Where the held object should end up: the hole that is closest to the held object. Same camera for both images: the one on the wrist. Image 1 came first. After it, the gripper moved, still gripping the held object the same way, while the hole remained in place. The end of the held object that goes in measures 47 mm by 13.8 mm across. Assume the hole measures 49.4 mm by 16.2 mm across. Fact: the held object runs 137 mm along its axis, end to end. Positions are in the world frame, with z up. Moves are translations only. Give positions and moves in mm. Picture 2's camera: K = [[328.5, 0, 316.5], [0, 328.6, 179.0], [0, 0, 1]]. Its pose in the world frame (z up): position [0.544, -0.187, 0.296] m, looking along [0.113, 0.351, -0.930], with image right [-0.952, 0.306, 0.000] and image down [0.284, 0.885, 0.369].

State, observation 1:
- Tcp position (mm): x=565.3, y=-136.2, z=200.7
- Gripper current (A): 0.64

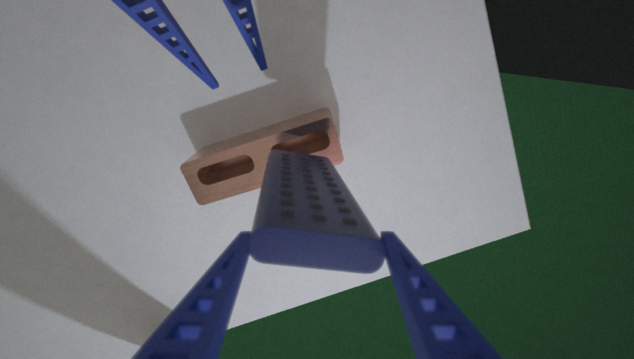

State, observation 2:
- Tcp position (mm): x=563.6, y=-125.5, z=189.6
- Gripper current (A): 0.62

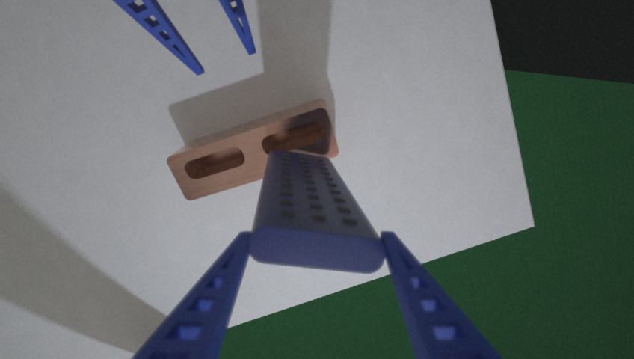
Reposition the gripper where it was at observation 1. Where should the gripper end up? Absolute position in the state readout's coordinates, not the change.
x=565.3, y=-136.2, z=200.7
